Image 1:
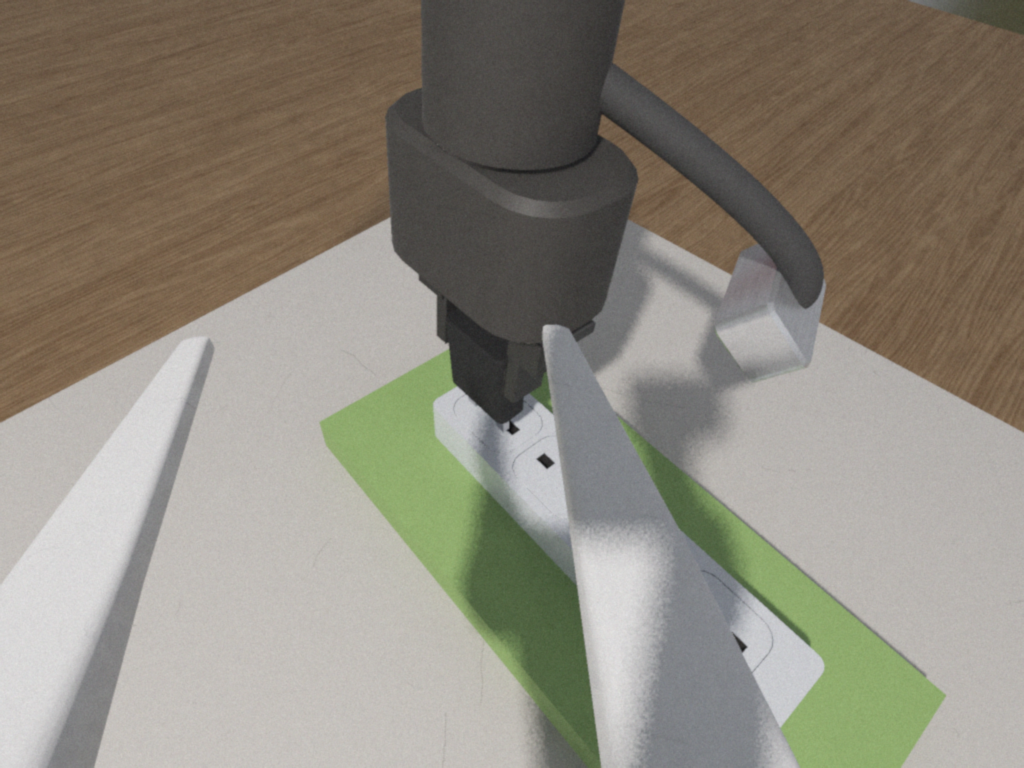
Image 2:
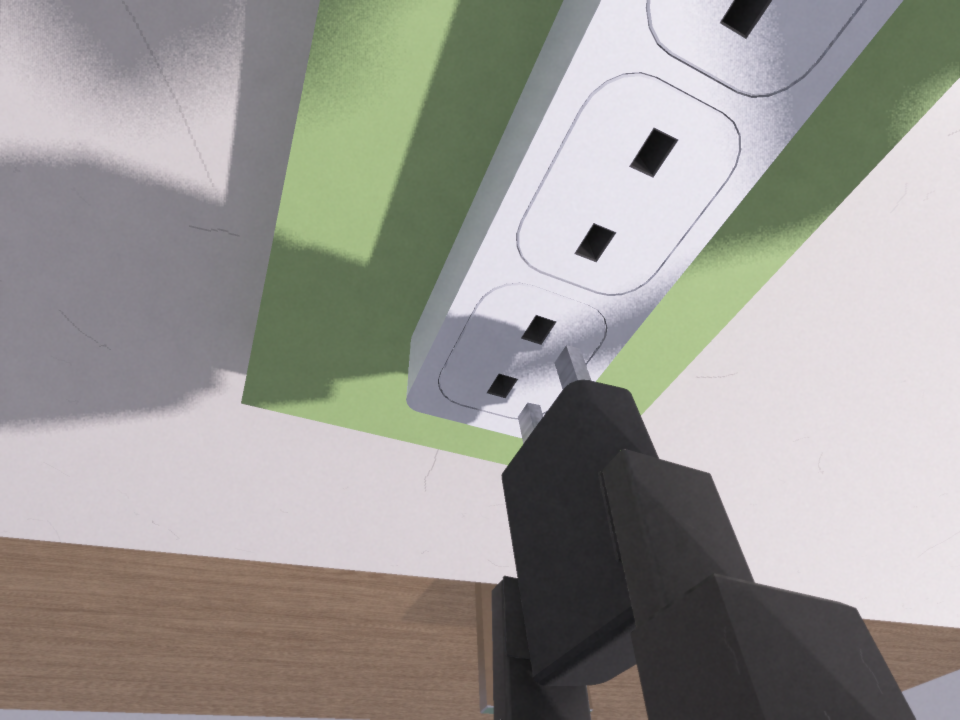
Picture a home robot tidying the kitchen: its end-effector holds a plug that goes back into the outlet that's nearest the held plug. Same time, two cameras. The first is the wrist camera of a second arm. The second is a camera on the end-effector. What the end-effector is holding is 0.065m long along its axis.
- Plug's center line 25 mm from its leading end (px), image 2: [568, 461]
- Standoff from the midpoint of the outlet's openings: 7 mm
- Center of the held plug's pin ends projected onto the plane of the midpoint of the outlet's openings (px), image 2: [543, 366]
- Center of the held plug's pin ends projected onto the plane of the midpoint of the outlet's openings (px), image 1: [487, 422]
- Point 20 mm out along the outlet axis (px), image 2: [528, 414]
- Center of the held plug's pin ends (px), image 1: [488, 414]
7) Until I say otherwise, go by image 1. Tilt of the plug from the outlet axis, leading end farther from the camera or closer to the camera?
Farther
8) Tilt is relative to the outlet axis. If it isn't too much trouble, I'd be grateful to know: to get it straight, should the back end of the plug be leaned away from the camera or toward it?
Away
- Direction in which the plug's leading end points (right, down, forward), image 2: [-0.11, -0.69, 0.72]
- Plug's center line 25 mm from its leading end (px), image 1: [487, 385]
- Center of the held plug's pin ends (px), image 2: [546, 383]
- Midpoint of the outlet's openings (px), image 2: [519, 359]
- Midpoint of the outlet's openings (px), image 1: [497, 415]
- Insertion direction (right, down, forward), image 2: [-0.05, -0.67, 0.74]
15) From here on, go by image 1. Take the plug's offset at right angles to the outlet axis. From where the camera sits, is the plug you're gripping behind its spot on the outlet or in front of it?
In front
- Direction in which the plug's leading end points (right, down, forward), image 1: [0.00, 0.61, 0.79]
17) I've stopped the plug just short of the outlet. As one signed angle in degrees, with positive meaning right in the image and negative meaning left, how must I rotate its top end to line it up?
3°
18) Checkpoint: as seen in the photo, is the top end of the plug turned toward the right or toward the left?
left
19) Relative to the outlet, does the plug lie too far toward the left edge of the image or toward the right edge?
It lies too far toward the left edge.
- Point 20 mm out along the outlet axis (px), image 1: [499, 391]
